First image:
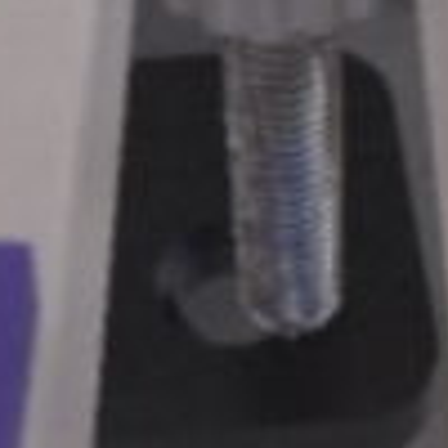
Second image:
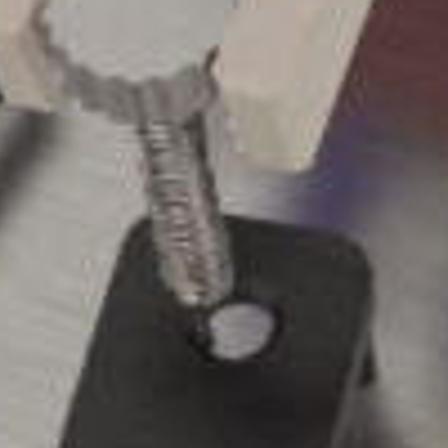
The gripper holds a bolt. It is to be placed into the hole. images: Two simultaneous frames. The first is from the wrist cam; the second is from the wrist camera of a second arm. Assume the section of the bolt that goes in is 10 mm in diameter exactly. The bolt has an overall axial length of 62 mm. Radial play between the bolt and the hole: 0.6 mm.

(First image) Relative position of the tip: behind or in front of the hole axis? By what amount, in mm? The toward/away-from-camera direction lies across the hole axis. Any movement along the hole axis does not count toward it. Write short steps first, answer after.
The first image: tip at [290, 290], hole at [231, 278]
The second image: tip at [200, 279], hole at [233, 317]
Let g be the gap along the axis, d the offset away from the first image's camera, and s the offset to the right in the first image
s ≈ 5.9 mm
In the first image it looks -1.4 mm out along the axis: 0.6 g + 0.8 d - 0.02 s = -1.4
In the second image it looks 6.7 mm out along the axis: 0.47 g - 0.73 d + 0.49 s = 6.7
Solving: g = 2.6 mm, d = -3.5 mm
=> 3.5 mm in front
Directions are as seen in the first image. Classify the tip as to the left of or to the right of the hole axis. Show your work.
Tip at [290, 290], hole at [231, 278]
Gap along the axis ≈ 2.6 mm
Pushed straight in, it lands at [290, 307]
Its miss has a component of 58.9 px to the right
Scale that way ≈ 10.01 px/mm
Offset = 58.9 / 10.01 = 5.9 mm
=> Right
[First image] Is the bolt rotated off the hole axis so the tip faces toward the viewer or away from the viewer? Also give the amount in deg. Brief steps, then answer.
If it were straight, the bolt would be seen about 37° from end-on
It's seen about 31° from end-on
Its top leans 37 - 31 = 6° toward the viewer, so its tip points away from the viewer
=> 6° away
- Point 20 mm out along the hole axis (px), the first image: [225, 144]
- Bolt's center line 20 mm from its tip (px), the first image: [285, 170]
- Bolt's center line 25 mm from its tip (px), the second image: [179, 180]
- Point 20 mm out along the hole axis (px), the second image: [211, 252]
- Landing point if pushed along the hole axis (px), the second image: [202, 287]
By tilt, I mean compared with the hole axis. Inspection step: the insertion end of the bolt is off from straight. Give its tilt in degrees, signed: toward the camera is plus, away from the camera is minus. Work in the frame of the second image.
4°
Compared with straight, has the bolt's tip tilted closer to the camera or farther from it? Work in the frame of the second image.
Closer to the camera.
